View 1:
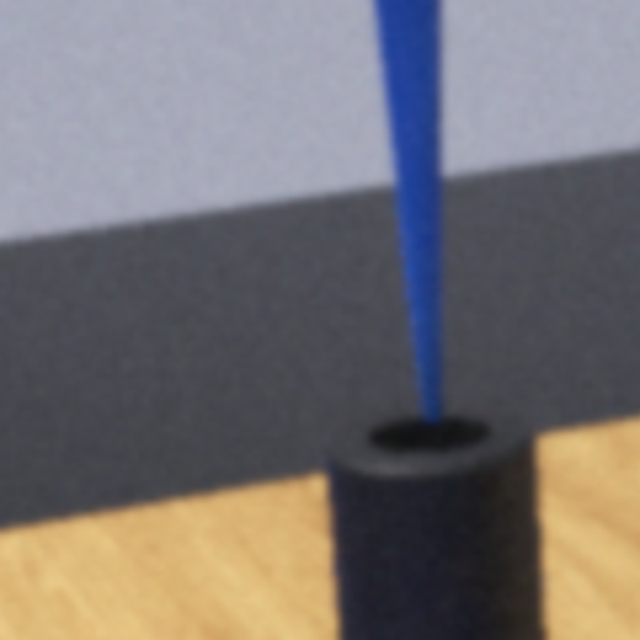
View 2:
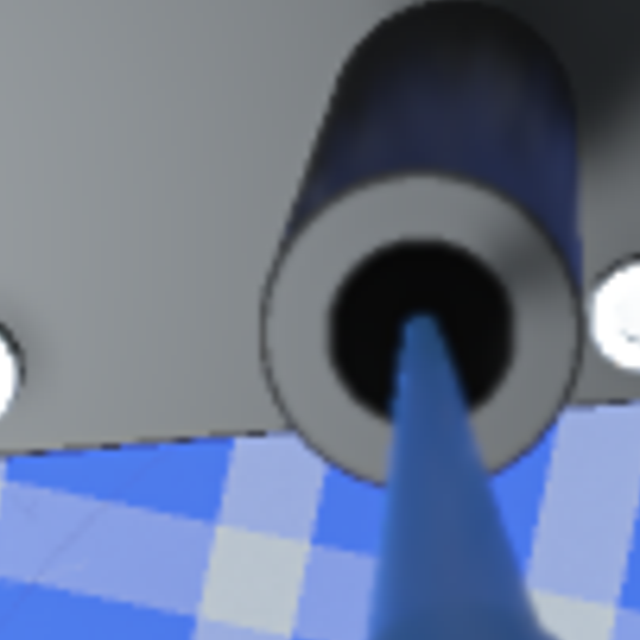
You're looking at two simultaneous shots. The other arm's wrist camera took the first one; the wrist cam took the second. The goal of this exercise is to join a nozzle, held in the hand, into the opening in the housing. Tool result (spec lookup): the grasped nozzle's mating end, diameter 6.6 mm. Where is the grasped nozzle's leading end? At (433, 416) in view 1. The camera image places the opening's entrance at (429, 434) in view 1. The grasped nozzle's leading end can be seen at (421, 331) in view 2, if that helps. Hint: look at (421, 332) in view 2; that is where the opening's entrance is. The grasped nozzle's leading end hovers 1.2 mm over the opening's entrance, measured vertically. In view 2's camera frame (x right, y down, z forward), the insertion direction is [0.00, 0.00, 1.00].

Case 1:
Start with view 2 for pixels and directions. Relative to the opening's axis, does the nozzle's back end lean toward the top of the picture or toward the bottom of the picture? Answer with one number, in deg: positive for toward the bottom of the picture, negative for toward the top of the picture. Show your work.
Tip at (421, 331)
30 mm back along its center line: (444, 551)
If it were straight, that would be at (391, 532)
The difference has a component of 19.3 px toward the bottom of the picture
At about 28.22 px/mm, that's 19.3 / 28.22 = 0.7 mm
Its back end leans asin(0.7 / 30) = 1° that way, so its tip points toward the top of the picture
Final answer: 1
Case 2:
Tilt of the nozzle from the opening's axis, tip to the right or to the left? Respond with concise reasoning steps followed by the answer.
Tip at (421, 331)
30 mm back along its center line: (444, 551)
If it were straight, that would be at (391, 532)
The difference has a component of 52.2 px to the right
At about 28.23 px/mm, that's 52.2 / 28.23 = 1.8 mm
Its back end leans asin(1.8 / 30) = 3° that way, so its tip points to the left
Final answer: left
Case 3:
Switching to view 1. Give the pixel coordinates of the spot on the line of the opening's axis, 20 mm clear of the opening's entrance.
(411, 140)
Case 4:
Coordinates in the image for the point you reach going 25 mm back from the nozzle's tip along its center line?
(411, 48)
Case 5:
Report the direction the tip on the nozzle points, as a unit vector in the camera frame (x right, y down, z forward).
[0.09, 0.94, 0.33]
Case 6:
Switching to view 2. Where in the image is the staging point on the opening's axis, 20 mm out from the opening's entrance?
(403, 456)
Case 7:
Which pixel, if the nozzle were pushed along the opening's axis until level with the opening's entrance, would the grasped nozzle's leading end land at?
(422, 324)
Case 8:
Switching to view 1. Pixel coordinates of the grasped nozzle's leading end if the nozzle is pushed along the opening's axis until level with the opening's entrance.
(434, 434)
